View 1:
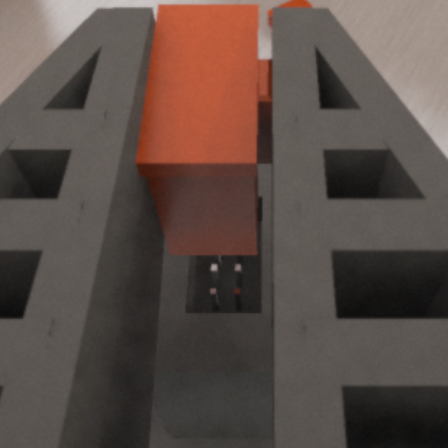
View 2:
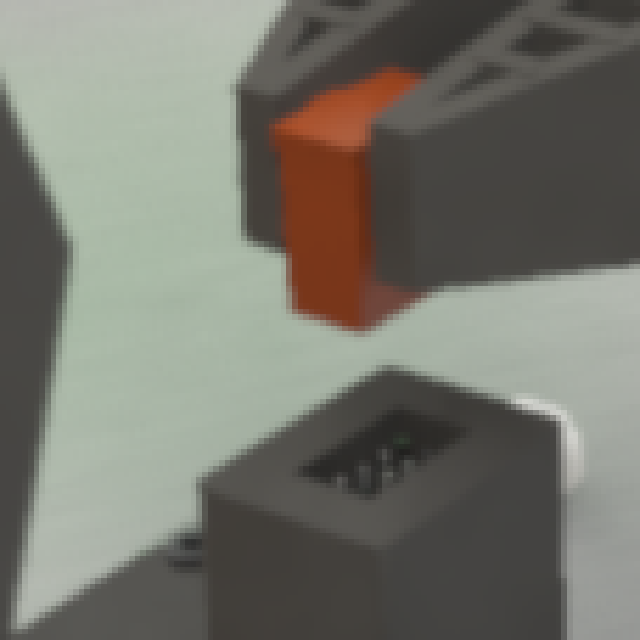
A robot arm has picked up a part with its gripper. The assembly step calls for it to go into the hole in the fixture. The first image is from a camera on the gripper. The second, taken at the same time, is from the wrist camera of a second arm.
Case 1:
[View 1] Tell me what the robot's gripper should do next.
It's lined up and straight, so push it straight in.

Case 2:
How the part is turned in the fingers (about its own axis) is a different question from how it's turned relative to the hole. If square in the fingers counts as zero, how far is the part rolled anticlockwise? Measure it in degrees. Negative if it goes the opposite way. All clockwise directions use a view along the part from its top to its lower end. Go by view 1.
0

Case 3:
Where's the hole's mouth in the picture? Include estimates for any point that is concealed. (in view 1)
x=225, y=251

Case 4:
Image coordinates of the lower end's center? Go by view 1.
x=217, y=188

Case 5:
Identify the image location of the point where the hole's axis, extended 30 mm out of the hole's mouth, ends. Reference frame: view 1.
x=207, y=110

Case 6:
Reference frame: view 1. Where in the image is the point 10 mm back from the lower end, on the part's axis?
x=210, y=136

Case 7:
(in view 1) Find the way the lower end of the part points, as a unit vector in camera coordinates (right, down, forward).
[0.00, 0.60, 0.80]

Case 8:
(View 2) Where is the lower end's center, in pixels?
x=379, y=295

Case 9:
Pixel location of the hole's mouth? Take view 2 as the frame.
x=384, y=451

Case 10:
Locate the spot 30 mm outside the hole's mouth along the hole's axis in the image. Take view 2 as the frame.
x=371, y=160

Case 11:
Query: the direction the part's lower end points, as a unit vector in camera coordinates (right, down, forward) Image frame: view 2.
[-0.05, 0.91, 0.40]

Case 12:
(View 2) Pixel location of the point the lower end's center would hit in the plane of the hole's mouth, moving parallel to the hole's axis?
x=385, y=450

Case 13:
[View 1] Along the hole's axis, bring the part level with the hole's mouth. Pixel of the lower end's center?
x=225, y=253
